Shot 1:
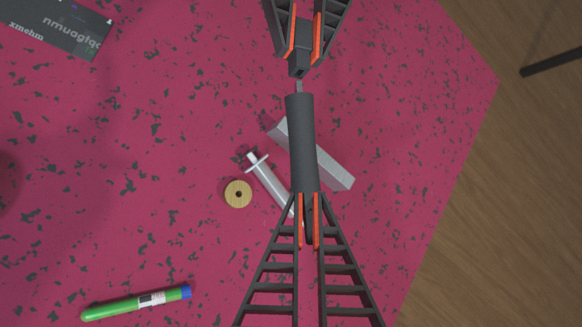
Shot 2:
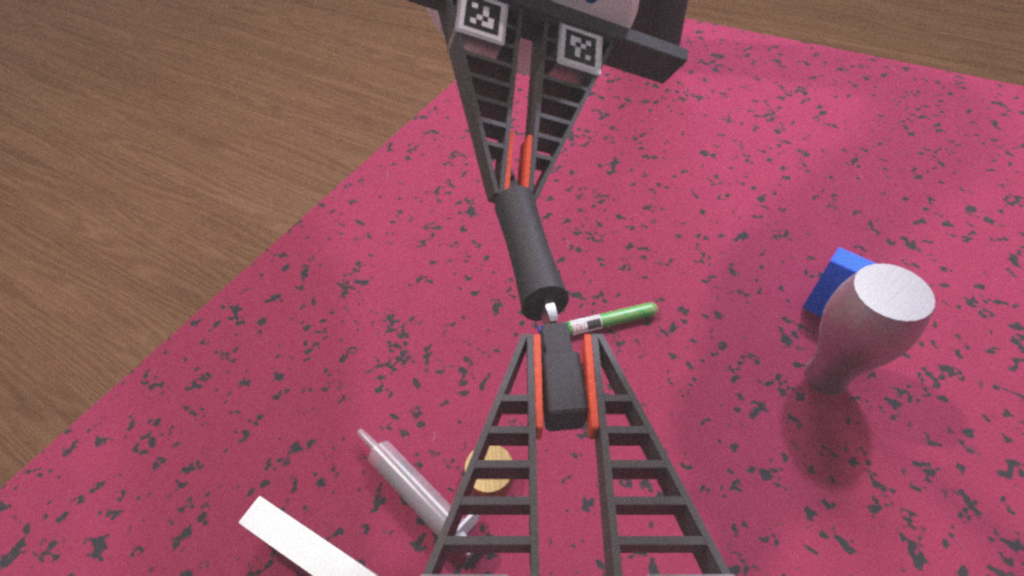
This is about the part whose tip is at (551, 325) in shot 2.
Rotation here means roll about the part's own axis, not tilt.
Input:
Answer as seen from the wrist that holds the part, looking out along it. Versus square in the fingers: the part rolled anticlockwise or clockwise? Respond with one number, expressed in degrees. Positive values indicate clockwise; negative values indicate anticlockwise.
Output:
8

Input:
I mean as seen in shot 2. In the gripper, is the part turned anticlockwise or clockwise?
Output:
Anticlockwise
